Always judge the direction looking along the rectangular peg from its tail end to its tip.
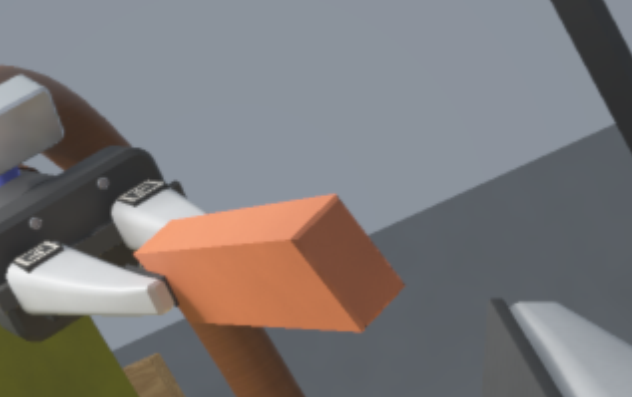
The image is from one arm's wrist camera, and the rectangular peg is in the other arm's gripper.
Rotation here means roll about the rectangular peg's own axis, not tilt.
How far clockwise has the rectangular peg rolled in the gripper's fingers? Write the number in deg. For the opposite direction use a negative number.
11
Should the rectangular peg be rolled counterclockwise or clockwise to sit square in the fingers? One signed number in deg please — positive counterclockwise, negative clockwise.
11
